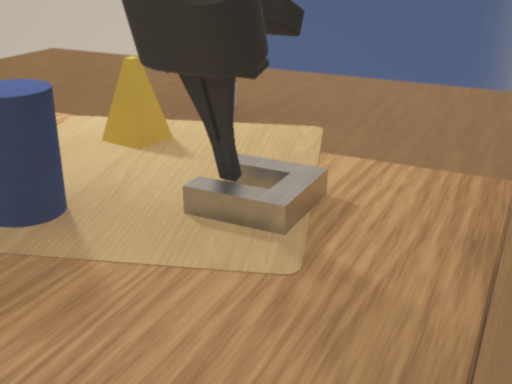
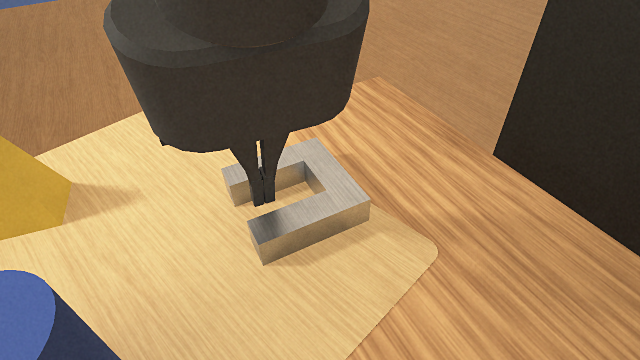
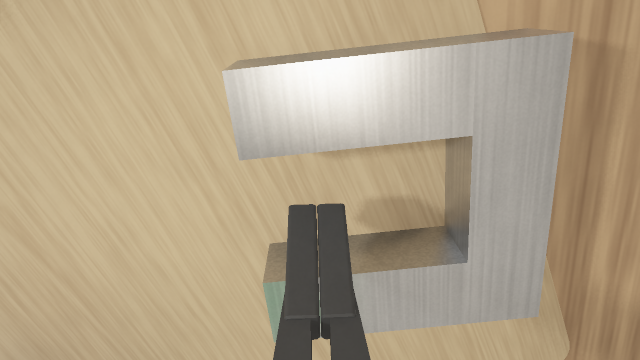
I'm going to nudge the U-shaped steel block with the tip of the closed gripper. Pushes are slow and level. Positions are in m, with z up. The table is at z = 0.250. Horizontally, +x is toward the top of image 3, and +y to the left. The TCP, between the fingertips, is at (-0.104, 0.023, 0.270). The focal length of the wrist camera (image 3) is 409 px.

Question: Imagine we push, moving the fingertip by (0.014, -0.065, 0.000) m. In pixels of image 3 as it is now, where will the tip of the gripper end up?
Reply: (532, 173)

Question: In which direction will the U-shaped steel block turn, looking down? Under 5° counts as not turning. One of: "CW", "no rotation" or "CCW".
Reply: no rotation
